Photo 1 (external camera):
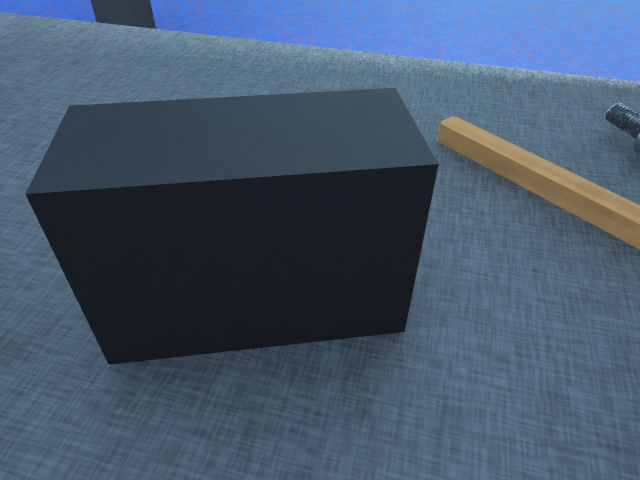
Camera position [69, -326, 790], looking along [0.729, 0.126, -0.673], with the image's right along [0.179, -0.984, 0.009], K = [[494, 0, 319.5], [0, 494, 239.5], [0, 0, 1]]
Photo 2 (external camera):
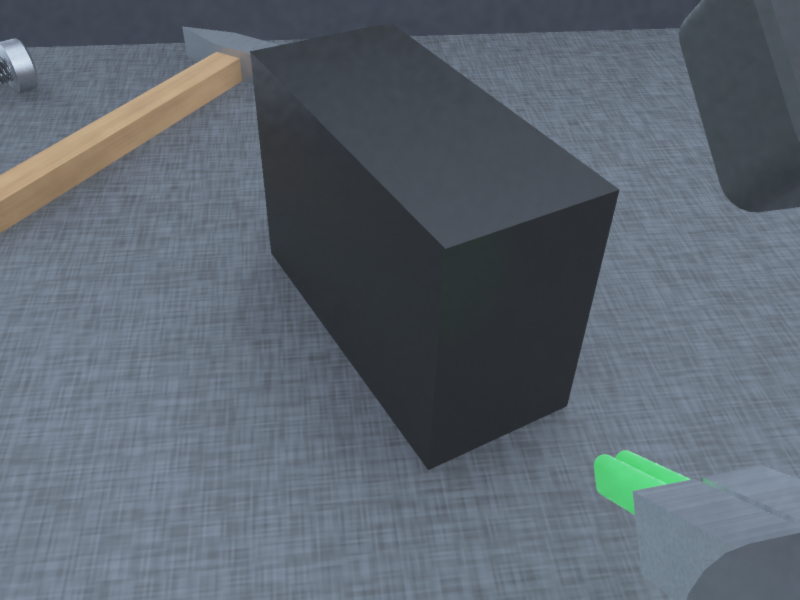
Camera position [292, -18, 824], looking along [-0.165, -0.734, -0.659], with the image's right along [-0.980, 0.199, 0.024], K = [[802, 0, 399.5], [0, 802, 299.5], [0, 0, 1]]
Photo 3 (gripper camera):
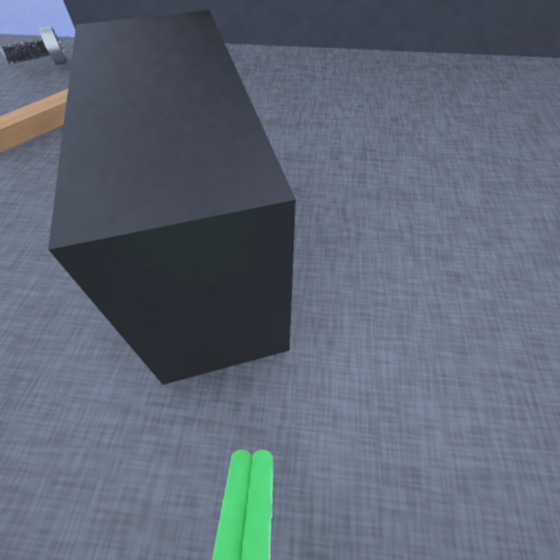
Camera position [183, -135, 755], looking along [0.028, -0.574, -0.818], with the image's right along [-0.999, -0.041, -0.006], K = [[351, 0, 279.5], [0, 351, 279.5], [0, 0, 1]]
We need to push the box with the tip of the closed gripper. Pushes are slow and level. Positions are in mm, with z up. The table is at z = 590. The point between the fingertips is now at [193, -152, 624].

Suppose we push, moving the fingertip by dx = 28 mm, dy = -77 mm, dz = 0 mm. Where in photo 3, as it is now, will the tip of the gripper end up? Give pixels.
[206, 273]

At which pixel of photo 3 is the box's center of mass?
[186, 193]

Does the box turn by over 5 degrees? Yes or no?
No

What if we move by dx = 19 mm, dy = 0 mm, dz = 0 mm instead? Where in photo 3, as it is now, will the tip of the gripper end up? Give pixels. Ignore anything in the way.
[195, 459]

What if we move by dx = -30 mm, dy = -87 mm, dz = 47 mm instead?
[346, 180]
